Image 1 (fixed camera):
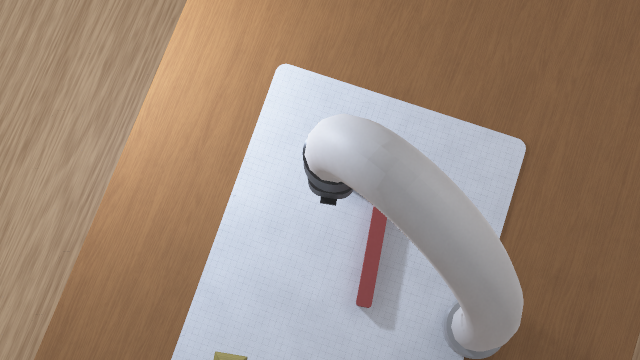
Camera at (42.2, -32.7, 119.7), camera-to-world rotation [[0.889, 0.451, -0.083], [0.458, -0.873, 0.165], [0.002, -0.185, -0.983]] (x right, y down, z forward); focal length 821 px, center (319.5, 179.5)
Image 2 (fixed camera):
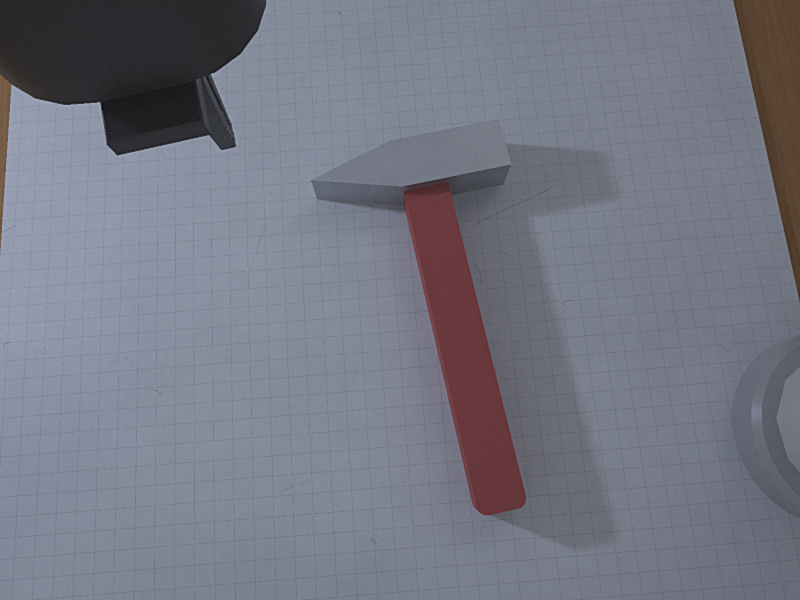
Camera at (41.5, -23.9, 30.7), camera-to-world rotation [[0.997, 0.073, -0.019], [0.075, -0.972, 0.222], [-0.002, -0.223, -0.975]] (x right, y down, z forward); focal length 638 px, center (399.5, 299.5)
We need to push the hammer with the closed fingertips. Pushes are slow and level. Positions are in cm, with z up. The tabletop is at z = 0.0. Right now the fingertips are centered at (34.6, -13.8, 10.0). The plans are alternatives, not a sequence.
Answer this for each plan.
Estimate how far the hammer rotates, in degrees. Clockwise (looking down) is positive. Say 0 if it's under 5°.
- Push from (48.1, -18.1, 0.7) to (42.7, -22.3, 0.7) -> 17
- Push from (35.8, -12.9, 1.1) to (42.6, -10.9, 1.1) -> 0
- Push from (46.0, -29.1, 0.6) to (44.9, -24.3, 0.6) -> 0
